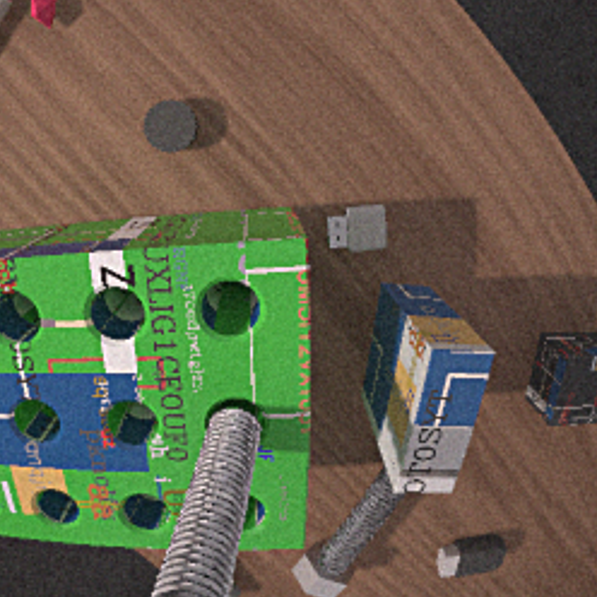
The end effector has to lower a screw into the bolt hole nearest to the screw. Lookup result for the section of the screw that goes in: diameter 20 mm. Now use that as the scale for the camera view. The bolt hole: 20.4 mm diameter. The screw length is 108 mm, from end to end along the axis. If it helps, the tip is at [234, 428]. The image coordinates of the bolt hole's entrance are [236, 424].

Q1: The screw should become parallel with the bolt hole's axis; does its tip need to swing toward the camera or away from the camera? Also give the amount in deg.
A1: Away, 6 degrees
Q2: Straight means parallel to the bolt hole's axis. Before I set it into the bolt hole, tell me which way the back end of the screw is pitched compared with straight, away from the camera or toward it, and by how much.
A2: Away from the camera by 6°
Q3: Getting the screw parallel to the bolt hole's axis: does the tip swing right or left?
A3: Left
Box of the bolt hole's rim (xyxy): [209, 400, 264, 446]
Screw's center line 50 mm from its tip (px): [209, 527]
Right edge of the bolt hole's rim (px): [264, 425]
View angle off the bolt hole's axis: 31 degrees
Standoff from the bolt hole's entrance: 1.5 mm
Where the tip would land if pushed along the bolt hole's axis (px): [234, 426]
